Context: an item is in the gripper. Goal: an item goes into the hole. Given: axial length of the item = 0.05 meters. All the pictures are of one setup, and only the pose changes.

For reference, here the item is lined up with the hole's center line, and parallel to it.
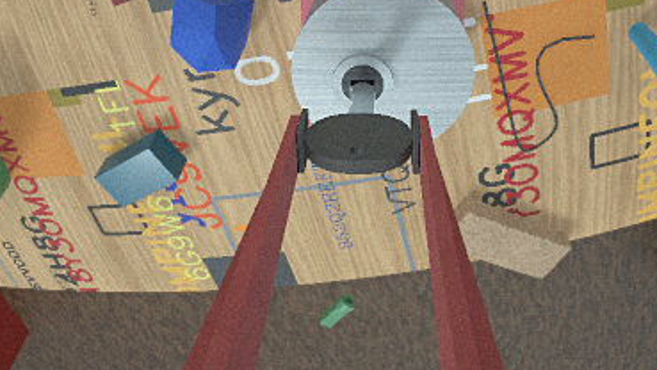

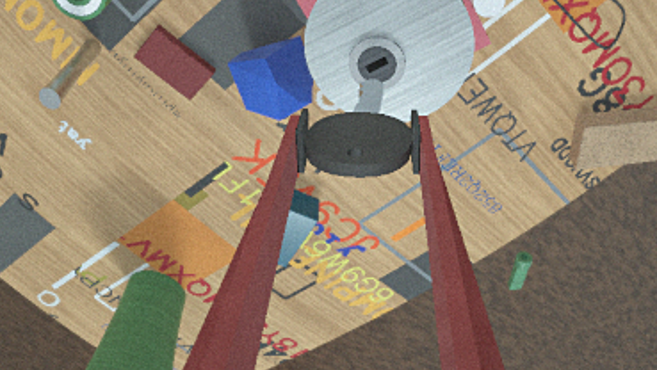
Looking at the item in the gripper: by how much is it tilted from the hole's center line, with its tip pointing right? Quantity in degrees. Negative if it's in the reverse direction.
3
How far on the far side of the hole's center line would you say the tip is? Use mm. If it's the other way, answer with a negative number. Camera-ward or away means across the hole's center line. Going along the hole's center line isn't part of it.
-1
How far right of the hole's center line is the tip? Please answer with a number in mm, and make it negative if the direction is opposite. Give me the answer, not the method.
-1
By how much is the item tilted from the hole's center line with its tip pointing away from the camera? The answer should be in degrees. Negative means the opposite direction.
-2

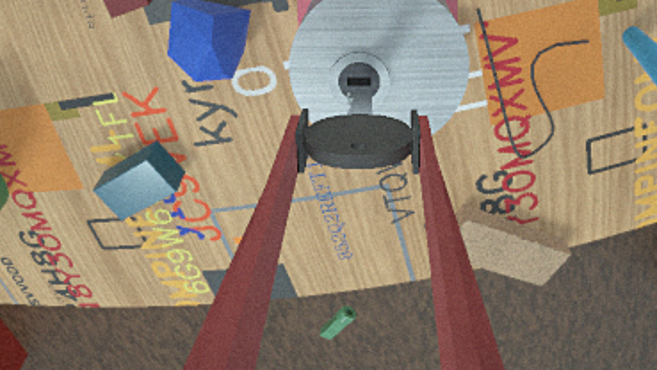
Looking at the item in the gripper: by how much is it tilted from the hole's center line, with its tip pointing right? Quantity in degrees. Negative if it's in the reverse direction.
-1
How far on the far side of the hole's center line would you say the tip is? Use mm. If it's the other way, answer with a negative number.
2
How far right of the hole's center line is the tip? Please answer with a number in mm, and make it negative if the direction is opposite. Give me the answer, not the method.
0
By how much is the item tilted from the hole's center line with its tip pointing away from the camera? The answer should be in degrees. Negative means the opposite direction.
2

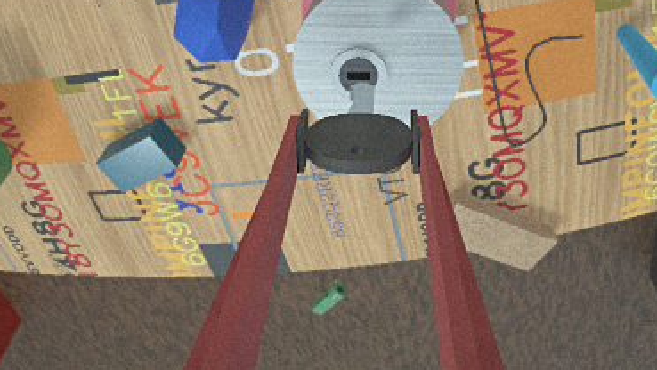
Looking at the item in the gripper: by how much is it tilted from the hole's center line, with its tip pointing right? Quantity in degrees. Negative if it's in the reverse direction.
0
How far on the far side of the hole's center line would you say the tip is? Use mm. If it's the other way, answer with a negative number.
-3
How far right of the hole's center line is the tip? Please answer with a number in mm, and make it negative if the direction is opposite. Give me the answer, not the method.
2
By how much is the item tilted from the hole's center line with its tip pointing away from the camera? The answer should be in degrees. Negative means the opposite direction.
0

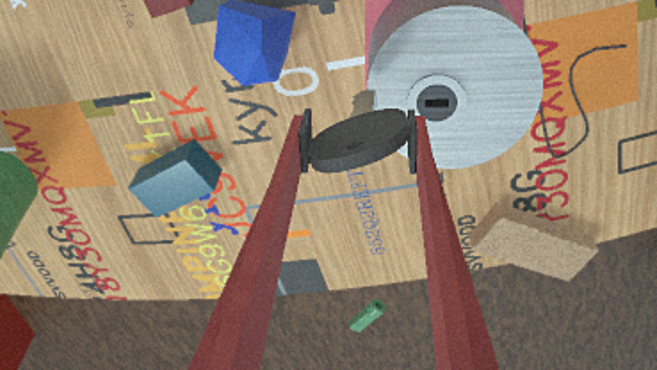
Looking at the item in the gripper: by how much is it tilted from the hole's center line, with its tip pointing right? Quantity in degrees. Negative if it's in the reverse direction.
1
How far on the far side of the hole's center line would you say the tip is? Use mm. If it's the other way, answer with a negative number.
-8
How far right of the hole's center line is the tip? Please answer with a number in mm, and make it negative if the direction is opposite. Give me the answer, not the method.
-22
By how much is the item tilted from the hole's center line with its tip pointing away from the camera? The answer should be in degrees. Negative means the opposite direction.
5

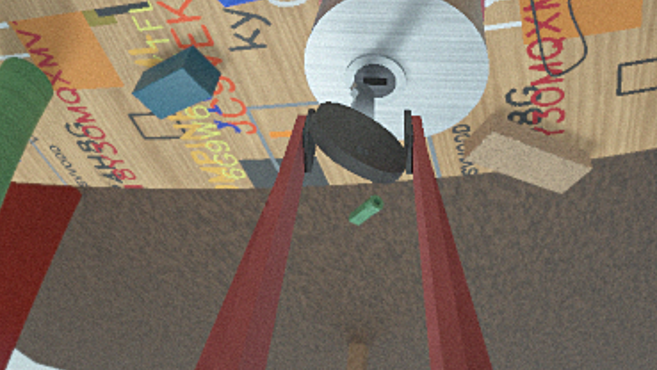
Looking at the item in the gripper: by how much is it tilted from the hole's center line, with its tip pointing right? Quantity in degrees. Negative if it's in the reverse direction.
-3
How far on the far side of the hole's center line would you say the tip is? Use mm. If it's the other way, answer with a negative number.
1
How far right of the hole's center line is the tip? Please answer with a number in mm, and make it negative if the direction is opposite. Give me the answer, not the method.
-4
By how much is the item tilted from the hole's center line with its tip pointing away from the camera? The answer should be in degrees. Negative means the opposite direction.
15

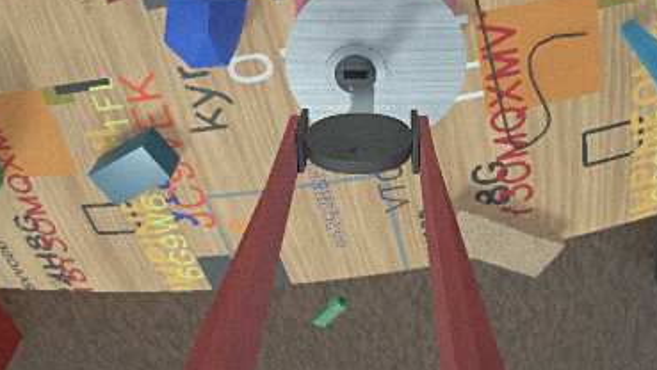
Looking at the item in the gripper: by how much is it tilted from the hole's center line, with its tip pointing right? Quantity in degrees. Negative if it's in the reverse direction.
1
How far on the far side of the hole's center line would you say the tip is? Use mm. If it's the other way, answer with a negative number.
2
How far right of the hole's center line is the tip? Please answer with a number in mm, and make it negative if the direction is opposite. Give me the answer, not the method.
2
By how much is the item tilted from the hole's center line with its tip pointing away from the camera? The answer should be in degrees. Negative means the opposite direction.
-1

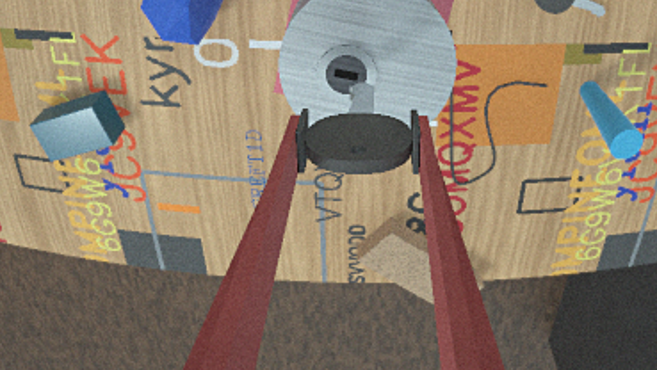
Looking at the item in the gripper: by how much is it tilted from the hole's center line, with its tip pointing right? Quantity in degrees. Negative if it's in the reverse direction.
3
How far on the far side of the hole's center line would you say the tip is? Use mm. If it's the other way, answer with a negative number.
1
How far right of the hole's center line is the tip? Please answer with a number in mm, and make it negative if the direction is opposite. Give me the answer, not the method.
5
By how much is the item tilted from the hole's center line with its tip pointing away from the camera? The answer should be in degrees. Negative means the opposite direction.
-2
